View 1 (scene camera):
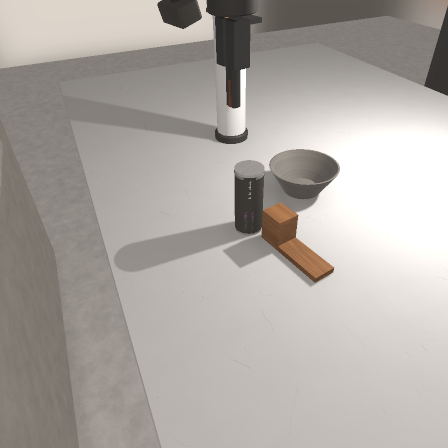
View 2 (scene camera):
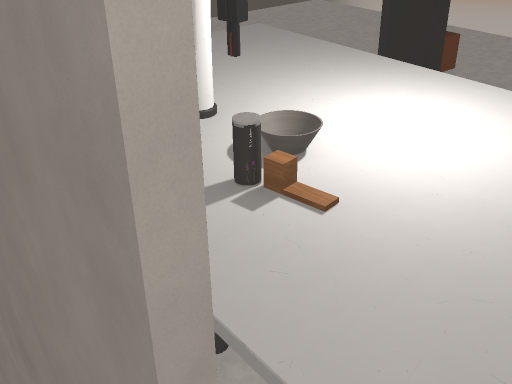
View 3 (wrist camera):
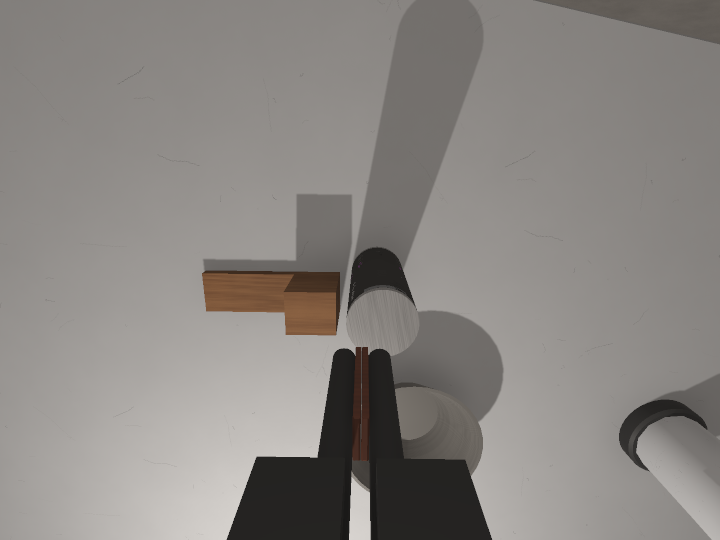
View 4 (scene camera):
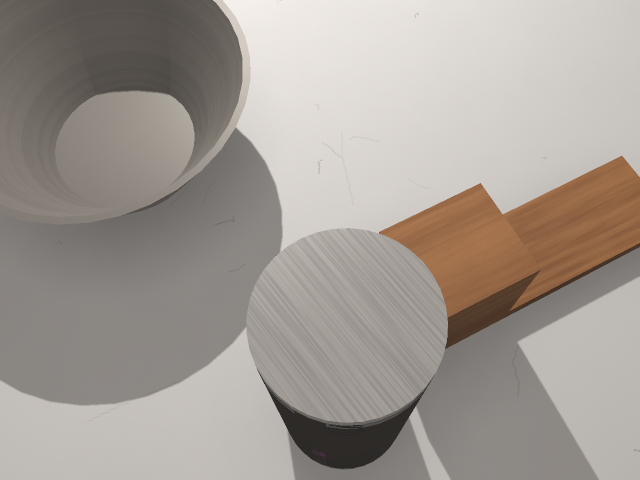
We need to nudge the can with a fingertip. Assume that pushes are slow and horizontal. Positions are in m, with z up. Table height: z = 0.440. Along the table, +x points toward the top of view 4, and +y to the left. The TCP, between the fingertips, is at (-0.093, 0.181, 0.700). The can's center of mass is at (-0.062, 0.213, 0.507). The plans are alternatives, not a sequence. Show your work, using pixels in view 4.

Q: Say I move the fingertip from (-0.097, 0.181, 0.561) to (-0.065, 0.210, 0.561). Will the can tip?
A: Center of mass: (344, 374)
Path: (475, 465) to (357, 344)
The push is 0.121 m up, and the edge of the base is 0.026 m past the center of mass.
Tipping takes table friction over about 0.2, and most tables have more.
Answer: Yes.

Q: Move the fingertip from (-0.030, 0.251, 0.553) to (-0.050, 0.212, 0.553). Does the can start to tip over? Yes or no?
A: Center of mass: (344, 374)
Path: (223, 242) to (348, 302)
The push is 0.113 m up, and the edge of the base is 0.026 m past the center of mass.
Tipping takes table friction over about 0.2, and most tables have more.
Answer: Yes
